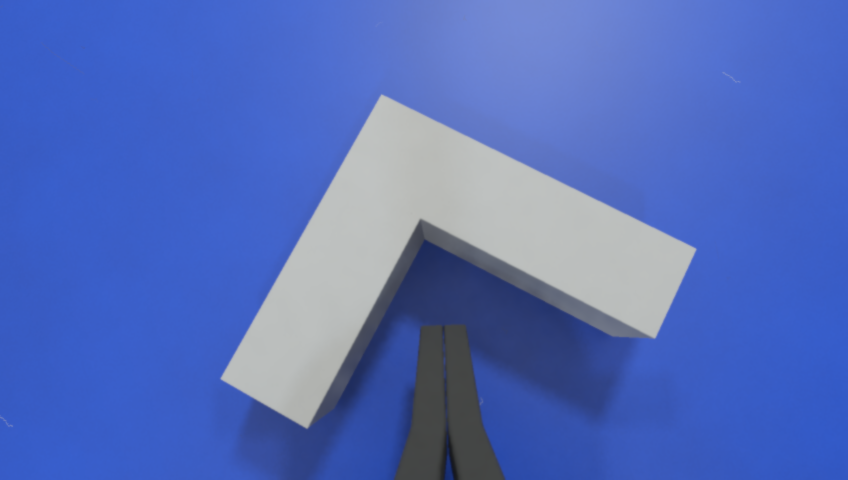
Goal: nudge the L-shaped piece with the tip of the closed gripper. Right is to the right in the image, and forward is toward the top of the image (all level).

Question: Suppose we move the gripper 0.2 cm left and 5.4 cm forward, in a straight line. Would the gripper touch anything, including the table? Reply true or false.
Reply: true

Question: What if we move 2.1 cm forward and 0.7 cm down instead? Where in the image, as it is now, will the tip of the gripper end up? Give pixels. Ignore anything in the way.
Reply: [443, 264]

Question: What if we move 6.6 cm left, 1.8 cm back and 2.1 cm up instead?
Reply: [139, 430]

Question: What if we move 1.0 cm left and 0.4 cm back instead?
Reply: [405, 359]
